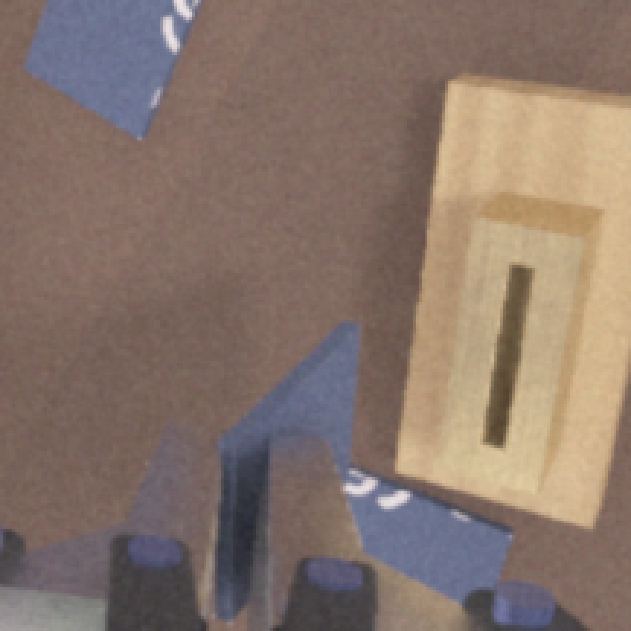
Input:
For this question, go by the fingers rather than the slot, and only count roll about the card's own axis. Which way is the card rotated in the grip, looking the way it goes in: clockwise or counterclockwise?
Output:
counterclockwise
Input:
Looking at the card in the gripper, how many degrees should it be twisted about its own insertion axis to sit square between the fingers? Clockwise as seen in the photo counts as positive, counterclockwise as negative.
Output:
4.6°
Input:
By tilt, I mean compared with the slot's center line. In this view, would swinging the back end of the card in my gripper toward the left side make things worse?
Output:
Yes
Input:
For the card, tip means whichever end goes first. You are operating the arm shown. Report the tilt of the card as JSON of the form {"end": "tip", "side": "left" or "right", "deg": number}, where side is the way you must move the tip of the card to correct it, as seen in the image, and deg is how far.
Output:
{"end": "tip", "side": "left", "deg": 4.5}
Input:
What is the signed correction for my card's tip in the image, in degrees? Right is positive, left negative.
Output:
-4.5°
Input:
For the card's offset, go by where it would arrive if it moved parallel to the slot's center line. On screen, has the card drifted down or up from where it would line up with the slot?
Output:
Down
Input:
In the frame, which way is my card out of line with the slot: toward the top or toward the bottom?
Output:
bottom
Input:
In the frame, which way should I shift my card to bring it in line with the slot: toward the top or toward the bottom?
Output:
top
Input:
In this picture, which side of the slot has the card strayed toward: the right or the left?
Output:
It has strayed toward the left.
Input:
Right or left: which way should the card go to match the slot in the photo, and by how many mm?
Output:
Right, 18 mm
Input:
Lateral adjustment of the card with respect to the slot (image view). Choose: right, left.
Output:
Right
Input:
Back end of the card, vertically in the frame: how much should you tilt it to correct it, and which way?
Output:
6.6°, up
